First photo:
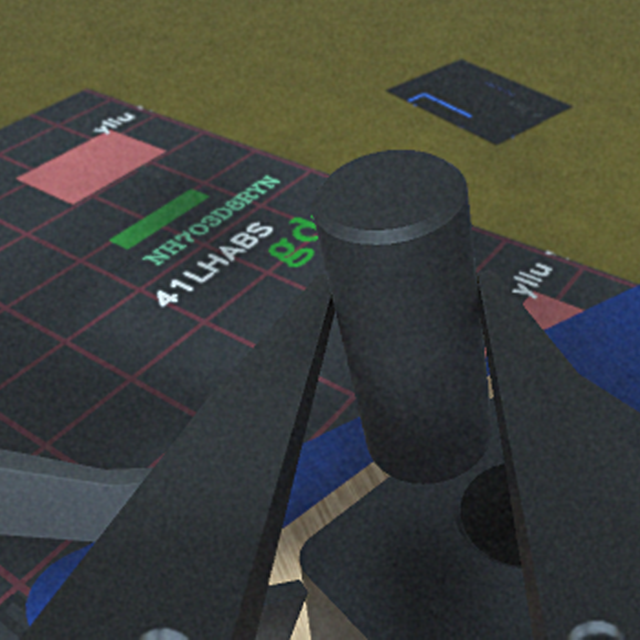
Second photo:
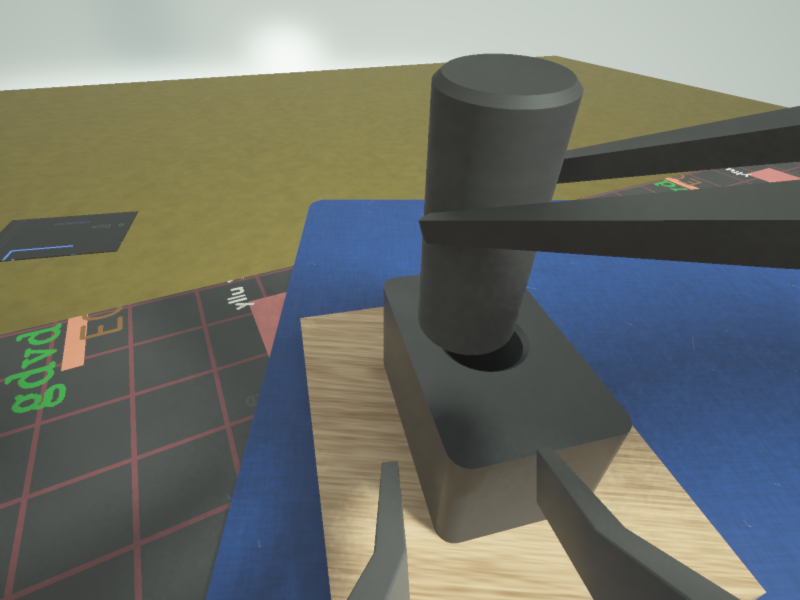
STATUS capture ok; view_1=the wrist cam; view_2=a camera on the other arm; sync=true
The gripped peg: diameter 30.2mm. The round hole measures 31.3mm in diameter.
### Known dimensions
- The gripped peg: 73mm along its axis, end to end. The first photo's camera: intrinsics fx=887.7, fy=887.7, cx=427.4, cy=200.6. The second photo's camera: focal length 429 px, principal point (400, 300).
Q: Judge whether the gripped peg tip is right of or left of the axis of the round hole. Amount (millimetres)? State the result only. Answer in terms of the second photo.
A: left, 7 mm

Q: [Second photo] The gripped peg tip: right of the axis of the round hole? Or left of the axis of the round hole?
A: left

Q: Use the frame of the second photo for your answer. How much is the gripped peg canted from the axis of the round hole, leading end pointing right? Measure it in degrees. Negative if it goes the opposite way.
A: -1

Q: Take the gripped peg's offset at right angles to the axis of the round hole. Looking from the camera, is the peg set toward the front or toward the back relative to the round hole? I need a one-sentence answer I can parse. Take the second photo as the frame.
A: It is set toward the front.

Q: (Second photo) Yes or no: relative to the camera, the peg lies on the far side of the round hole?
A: No

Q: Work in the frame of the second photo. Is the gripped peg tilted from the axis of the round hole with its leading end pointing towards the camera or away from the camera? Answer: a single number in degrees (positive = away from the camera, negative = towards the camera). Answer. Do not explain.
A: 6

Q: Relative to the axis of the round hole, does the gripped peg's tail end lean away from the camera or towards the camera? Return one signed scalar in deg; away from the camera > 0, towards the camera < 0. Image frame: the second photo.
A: -6
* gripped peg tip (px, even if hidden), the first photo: (429, 435)
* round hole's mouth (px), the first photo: (522, 506)
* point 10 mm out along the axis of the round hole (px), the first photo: (524, 480)
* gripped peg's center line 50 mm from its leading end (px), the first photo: (403, 276)
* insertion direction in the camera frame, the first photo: [0.01, 0.83, 0.55]
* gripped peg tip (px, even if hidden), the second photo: (465, 321)
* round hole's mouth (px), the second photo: (483, 338)
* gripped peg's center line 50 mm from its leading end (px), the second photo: (489, 175)
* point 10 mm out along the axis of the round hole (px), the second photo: (487, 318)
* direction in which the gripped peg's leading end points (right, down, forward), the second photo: [-0.01, 0.72, 0.69]
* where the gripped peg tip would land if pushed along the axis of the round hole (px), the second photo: (456, 375)
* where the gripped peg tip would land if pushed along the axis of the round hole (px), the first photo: (430, 503)

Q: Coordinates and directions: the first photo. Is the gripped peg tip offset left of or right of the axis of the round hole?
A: left

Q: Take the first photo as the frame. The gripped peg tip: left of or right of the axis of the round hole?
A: left
